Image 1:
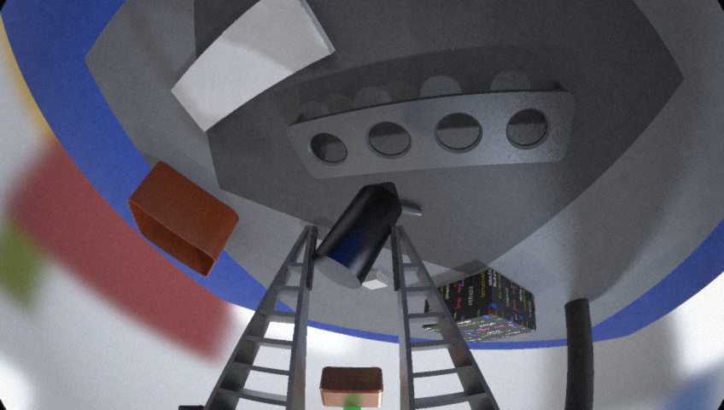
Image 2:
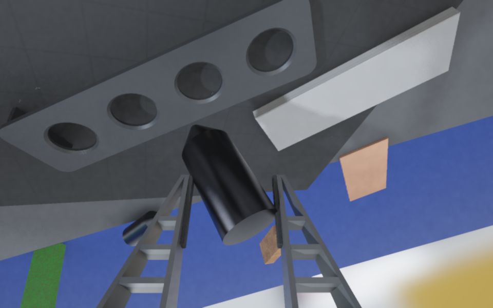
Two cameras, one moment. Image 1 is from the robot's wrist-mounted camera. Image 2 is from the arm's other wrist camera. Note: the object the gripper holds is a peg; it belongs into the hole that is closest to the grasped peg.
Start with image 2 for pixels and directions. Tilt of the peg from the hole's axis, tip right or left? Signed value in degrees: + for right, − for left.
-15
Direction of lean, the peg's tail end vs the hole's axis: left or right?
Right
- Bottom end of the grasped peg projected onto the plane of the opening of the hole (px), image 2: (187, 83)
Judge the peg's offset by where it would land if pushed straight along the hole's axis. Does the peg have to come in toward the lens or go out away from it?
out
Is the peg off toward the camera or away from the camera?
toward the camera
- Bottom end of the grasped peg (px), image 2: (194, 128)
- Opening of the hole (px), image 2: (200, 84)
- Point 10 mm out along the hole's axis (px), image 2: (202, 95)
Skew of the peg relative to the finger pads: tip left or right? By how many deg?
Left, 28 degrees
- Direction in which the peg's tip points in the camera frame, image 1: [0.47, -0.67, 0.57]
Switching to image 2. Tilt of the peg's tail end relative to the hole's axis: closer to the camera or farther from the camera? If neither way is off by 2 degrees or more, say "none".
none
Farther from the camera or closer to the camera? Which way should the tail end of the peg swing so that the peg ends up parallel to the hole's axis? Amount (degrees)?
Closer, 1 degree
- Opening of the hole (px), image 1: (388, 141)
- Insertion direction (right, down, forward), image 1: [0.22, -0.76, 0.62]
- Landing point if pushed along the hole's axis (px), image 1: (398, 145)
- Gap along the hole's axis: 35.0 mm
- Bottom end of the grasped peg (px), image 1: (391, 185)
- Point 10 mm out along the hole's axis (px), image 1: (385, 151)
